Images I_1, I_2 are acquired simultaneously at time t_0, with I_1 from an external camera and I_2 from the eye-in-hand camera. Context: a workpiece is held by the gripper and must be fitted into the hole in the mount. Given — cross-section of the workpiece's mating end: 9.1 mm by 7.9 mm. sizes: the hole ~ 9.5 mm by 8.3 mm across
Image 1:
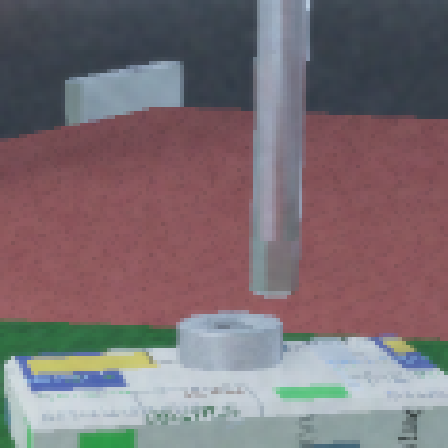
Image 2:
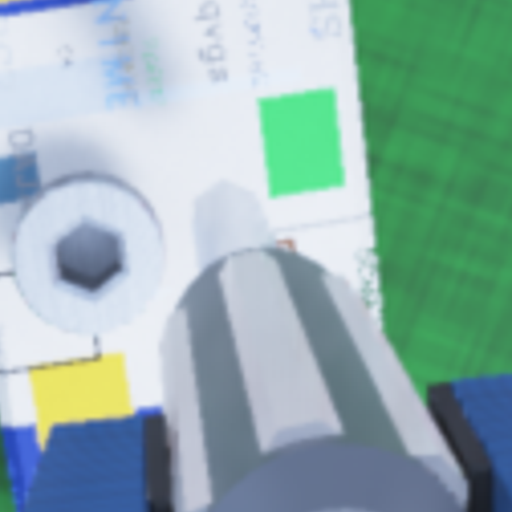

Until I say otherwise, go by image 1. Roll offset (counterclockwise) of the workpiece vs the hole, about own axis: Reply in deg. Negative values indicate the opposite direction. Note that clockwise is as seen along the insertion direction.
-2

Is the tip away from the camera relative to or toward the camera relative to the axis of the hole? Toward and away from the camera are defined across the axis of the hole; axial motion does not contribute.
toward

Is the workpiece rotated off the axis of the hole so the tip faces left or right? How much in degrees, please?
left, 1°

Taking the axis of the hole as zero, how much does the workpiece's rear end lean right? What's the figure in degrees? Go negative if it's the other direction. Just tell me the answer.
1
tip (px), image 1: (274, 292)
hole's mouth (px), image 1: (230, 322)
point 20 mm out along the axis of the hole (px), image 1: (230, 216)
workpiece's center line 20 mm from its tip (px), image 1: (277, 180)
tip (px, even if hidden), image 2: (225, 214)
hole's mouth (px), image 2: (88, 259)
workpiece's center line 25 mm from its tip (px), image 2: (235, 247)
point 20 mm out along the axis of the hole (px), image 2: (85, 291)
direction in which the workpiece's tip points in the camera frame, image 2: [0.01, -0.36, 0.93]
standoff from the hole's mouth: 9 mm
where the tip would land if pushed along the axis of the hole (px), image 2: (222, 202)
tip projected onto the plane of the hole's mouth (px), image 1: (273, 340)

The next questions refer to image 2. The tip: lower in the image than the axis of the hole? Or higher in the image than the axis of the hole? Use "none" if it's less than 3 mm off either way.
higher
